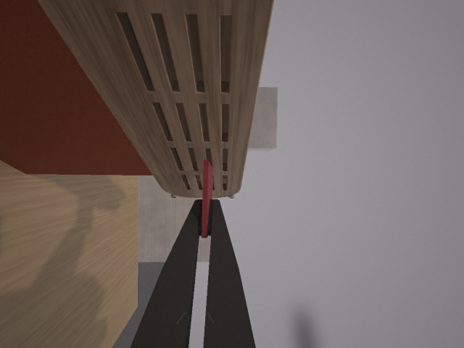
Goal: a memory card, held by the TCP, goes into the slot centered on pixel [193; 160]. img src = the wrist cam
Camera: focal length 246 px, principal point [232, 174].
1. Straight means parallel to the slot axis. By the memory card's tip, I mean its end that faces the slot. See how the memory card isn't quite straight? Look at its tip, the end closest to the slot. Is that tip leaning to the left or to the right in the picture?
Left
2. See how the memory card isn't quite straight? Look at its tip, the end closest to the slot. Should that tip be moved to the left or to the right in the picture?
Right
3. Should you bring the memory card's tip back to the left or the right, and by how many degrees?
The right, 2°
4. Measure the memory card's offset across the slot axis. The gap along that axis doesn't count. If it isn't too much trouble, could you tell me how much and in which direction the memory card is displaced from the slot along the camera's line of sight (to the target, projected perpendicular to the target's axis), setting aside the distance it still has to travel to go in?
4.5 mm toward the camera
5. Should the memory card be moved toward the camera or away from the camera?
away from the camera
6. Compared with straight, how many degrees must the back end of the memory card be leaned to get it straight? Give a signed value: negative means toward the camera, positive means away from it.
-17°
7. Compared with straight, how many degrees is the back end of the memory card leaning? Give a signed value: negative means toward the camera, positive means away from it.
+17°
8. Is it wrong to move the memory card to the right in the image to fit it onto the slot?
Yes
